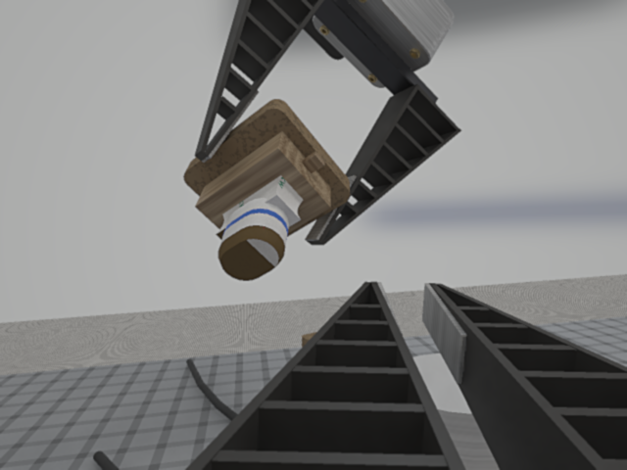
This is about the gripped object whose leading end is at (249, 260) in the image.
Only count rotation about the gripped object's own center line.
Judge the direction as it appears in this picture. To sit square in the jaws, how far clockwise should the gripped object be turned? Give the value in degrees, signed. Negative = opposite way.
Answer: -10
